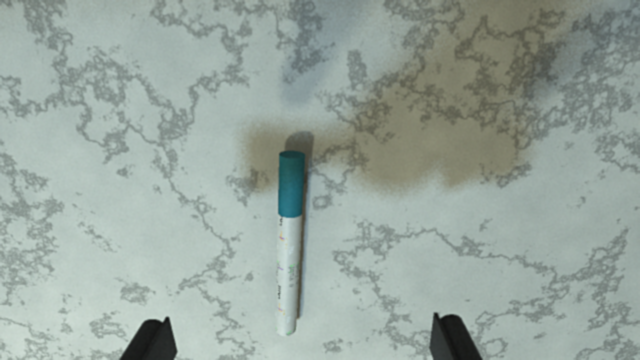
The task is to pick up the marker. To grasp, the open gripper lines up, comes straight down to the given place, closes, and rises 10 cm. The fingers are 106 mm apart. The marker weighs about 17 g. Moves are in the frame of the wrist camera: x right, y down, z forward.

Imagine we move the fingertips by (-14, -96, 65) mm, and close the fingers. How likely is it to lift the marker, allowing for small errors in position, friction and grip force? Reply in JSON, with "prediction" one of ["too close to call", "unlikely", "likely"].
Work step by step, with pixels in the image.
Open fingertips: (196, 126) and (371, 123)
Their height above the table: 5 mm
Way in: clear.
Between the pads: nothing. They close 7 mm to the side of it.
Answer: {"prediction": "unlikely"}

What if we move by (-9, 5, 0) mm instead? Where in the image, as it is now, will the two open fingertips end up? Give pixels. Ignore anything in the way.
(153, 347) and (410, 343)

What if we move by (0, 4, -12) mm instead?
(160, 359) and (441, 355)

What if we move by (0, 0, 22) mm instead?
(194, 313) and (415, 309)
